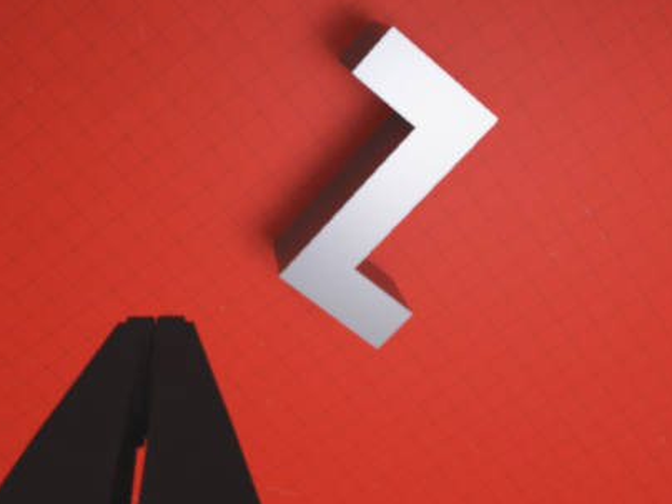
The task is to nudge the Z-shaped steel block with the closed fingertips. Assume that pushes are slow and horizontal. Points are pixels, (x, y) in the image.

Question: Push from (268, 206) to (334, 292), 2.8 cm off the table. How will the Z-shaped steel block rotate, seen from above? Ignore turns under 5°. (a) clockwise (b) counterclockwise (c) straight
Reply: b
